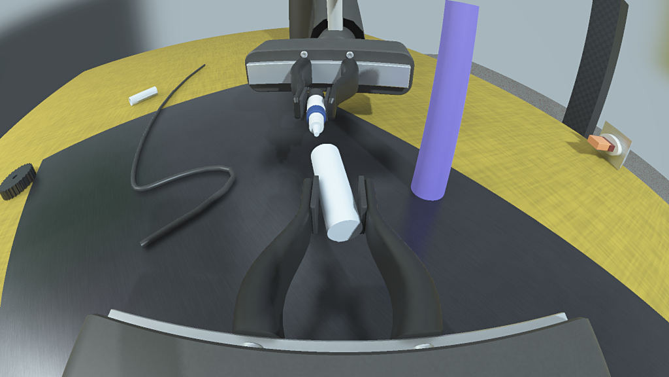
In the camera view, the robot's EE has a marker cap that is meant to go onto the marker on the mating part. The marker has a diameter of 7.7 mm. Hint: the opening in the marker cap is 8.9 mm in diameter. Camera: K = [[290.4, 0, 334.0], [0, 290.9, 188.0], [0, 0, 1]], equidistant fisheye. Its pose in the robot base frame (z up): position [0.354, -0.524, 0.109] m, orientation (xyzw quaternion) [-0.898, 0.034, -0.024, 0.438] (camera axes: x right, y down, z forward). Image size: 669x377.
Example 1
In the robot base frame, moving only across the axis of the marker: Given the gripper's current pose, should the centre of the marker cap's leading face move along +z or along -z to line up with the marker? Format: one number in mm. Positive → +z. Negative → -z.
2.9
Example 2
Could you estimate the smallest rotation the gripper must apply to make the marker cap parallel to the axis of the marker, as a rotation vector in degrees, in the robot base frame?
[-6, 1, -8]
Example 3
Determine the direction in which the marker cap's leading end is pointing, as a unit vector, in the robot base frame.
[-0.12, 0.98, 0.16]
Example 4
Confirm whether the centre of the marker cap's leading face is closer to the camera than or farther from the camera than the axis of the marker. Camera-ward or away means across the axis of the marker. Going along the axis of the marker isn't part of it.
Farther
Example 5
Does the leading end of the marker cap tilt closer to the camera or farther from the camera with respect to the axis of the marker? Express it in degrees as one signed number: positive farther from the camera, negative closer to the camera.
-6
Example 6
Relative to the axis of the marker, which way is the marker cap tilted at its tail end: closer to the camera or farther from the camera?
Farther
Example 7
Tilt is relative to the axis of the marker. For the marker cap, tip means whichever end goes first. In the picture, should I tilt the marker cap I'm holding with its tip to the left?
No
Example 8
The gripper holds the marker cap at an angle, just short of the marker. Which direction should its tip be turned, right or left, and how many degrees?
Right, 8 degrees
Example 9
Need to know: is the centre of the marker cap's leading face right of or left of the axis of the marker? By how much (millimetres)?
Right, 3.4 mm
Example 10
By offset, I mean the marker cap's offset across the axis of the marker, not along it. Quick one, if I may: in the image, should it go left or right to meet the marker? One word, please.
left
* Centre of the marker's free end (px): (316, 134)
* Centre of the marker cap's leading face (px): (324, 154)
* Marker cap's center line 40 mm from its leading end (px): (344, 229)
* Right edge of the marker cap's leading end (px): (338, 152)
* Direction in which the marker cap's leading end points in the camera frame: [-0.19, -0.72, 0.66]
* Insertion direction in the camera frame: [-0.06, -0.65, 0.75]
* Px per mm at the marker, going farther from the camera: 1.8
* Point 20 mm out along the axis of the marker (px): (317, 158)
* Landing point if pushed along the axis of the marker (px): (324, 139)
